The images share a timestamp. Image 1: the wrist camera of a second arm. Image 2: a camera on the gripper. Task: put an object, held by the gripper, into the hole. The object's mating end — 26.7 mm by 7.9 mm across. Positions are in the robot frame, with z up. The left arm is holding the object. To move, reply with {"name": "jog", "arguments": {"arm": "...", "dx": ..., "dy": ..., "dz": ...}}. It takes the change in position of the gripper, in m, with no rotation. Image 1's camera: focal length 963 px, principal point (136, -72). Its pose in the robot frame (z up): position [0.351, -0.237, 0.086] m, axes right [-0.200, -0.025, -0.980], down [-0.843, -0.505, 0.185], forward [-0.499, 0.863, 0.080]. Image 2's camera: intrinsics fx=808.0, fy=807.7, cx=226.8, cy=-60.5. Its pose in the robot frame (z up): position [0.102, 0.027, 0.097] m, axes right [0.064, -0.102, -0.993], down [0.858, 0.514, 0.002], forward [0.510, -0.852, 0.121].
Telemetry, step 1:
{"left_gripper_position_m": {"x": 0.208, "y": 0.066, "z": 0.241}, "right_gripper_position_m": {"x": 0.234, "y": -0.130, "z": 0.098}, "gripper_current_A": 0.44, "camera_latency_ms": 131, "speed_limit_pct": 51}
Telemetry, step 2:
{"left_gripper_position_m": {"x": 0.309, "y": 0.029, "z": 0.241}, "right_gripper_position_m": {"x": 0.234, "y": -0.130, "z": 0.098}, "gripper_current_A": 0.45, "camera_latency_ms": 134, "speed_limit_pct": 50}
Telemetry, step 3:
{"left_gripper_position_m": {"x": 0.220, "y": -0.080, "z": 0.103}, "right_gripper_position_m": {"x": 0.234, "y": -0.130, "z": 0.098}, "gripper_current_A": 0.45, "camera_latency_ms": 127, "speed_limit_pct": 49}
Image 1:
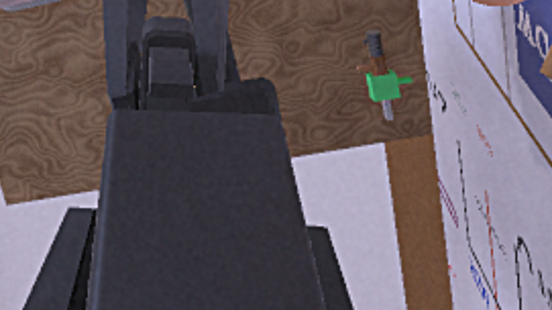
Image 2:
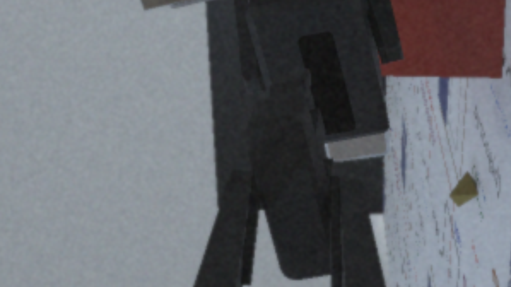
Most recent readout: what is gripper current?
0.45 A

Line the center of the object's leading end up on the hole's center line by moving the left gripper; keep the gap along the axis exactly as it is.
{"name": "jog", "arguments": {"arm": "left", "dx": -0.001, "dy": 0.000, "dz": -0.005}}
